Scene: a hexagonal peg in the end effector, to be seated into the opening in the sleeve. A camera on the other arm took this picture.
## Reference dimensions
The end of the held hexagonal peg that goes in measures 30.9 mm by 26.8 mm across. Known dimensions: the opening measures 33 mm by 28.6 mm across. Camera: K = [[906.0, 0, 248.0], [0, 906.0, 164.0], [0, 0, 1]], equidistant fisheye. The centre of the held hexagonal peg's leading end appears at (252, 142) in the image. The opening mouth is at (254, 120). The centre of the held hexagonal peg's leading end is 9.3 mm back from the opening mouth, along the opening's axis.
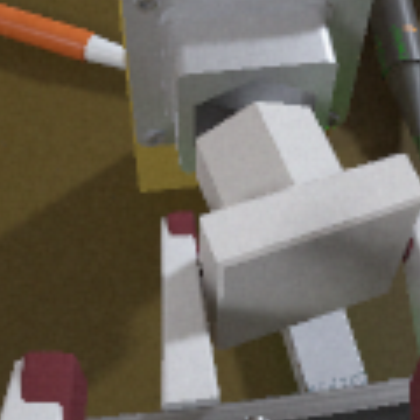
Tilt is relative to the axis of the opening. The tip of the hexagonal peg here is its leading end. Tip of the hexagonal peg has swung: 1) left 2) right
1

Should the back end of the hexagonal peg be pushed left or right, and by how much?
Left, 12°

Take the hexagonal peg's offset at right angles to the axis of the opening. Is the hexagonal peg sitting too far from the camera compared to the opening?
No

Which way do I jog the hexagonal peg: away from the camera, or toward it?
away
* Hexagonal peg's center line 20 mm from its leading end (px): (285, 215)
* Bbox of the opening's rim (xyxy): [193, 80, 316, 156]
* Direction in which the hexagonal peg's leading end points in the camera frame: [-0.36, -0.79, 0.50]
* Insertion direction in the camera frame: [-0.15, -0.84, 0.52]
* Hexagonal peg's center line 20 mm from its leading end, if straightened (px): (266, 219)
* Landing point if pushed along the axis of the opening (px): (246, 109)
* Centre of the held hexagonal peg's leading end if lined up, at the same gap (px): (260, 153)
